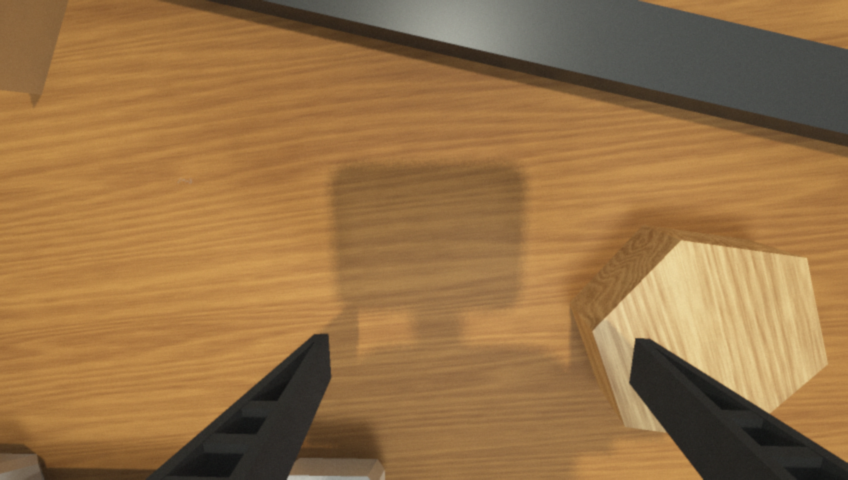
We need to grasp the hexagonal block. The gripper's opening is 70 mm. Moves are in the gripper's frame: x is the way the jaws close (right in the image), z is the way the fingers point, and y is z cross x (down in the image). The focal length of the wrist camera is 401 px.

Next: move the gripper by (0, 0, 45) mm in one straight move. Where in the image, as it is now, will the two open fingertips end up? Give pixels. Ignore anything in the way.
(364, 288) and (569, 290)

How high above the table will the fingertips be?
0 mm

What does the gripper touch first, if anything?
The hexagonal block

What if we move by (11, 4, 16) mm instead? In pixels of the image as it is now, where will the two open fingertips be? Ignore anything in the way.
(384, 339) and (642, 343)

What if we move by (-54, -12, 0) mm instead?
(98, 307) and (397, 311)

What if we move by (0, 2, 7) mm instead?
(337, 348) and (618, 352)

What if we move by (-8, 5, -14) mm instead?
(276, 411) and (621, 418)

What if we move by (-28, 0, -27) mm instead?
(128, 436) and (539, 445)
